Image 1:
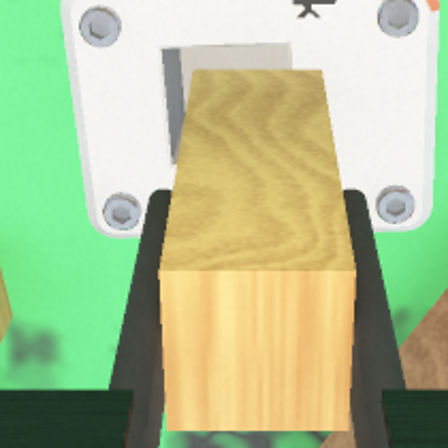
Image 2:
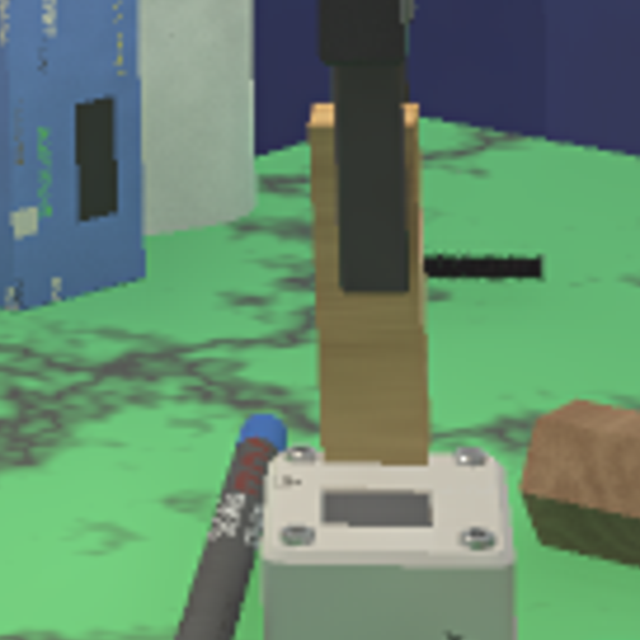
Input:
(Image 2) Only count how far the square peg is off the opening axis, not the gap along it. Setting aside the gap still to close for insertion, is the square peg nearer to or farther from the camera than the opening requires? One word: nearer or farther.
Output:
farther
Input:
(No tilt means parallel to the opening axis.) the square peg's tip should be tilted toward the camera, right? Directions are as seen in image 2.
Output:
no
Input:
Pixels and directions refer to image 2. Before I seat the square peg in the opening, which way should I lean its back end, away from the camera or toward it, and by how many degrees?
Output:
Toward the camera, by 2 degrees.
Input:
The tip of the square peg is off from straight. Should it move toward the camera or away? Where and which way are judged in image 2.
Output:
away
